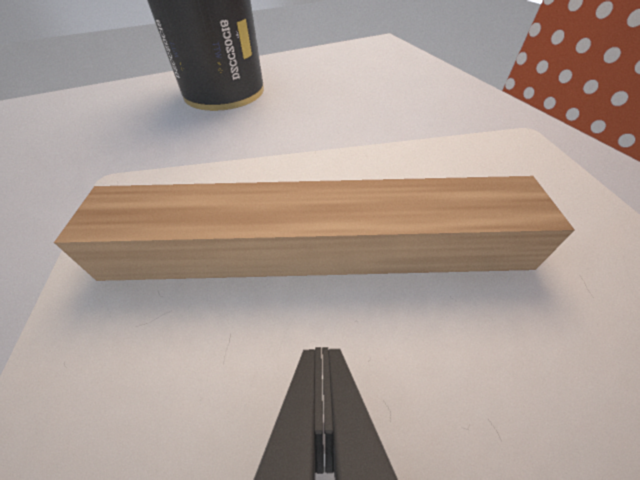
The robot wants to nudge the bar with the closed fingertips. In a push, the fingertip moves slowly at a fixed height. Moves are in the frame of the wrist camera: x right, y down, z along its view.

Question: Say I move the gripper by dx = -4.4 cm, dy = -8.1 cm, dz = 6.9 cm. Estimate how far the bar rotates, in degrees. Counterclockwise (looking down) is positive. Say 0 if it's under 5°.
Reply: -30

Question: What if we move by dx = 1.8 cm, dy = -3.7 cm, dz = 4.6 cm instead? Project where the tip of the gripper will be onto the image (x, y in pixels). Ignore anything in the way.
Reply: (358, 249)

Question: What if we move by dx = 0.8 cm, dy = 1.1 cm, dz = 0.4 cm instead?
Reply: (344, 389)
